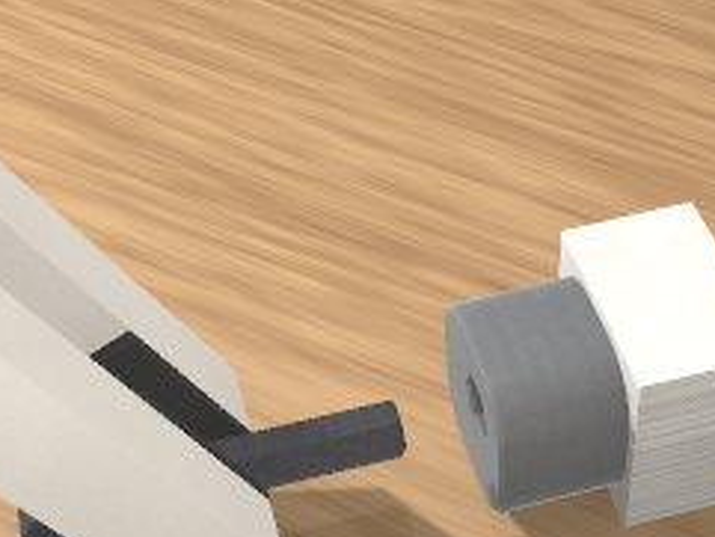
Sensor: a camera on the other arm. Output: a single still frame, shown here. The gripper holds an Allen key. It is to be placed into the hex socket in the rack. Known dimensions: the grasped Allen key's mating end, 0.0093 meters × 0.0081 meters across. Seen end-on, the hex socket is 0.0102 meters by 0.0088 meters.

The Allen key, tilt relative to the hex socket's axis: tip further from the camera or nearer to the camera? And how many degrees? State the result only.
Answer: 0 deg
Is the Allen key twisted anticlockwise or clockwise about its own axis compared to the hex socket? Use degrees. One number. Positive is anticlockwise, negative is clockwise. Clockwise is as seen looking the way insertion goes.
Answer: 0
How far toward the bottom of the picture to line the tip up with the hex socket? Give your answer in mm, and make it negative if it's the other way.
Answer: 0
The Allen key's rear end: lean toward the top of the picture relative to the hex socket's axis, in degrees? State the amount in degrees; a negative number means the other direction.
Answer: 0
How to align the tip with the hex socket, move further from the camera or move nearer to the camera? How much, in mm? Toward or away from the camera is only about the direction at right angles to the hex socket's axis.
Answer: Unclear from this view: somewhere between 7 mm nearer and 4 mm further. A closer look or another angle would help.
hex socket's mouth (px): [476, 408]
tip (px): [399, 427]
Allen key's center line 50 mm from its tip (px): [67, 506]
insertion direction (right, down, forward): [0.97, -0.23, 0.12]
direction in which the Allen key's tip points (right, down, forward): [0.97, -0.22, 0.11]
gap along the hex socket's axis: 12 mm
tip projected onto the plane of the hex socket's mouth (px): [477, 409]
